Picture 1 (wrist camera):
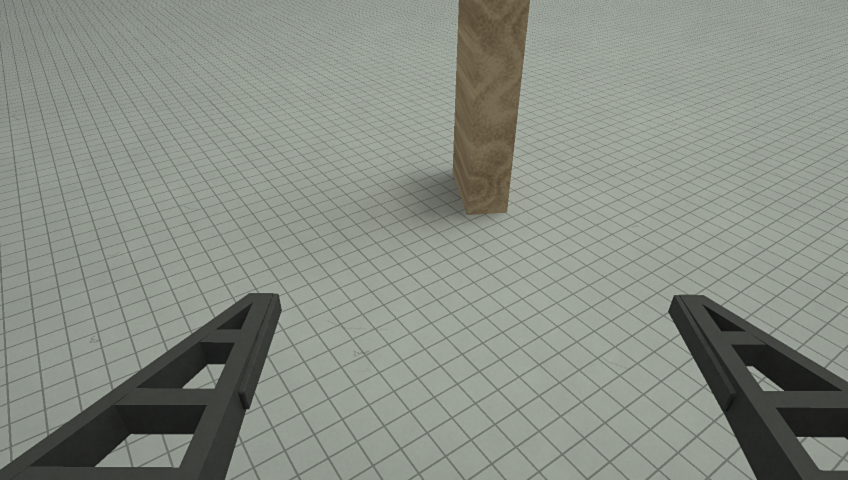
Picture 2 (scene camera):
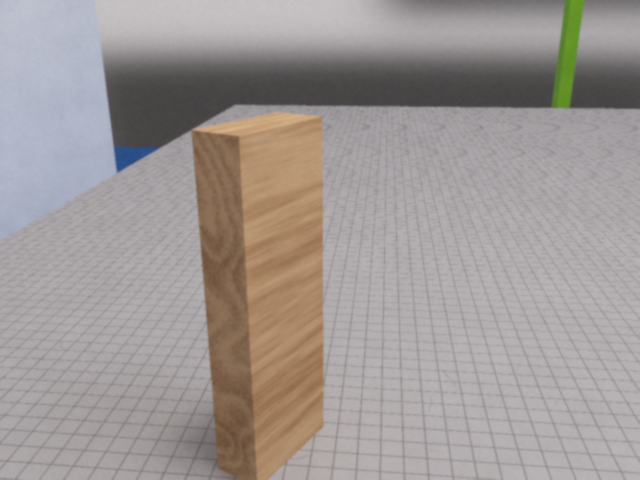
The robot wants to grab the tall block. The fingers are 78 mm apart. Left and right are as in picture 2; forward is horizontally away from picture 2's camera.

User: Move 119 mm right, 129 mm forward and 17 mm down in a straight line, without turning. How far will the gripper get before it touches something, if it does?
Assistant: All the way
